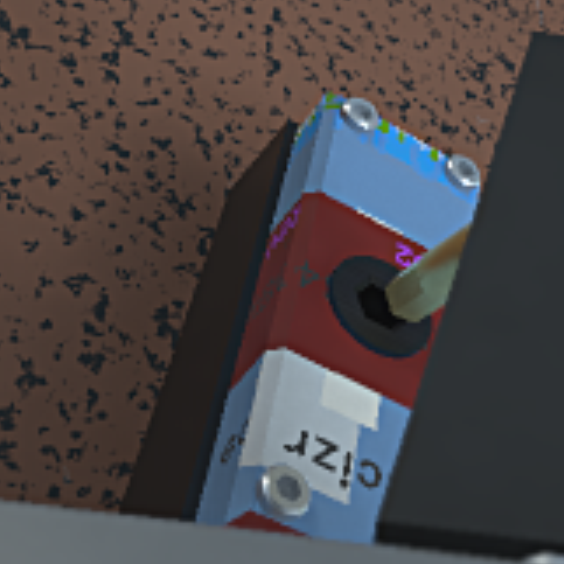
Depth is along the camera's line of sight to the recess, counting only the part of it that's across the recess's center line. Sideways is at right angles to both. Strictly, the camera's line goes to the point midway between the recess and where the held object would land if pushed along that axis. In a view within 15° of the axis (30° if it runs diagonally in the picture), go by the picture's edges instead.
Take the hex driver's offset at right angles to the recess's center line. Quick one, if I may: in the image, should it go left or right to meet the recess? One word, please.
left
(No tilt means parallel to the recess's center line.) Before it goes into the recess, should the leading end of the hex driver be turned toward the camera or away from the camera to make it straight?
toward
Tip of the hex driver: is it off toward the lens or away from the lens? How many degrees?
Away from the lens, 17°
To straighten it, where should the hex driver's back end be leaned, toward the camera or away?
It should be leaned away from the camera.
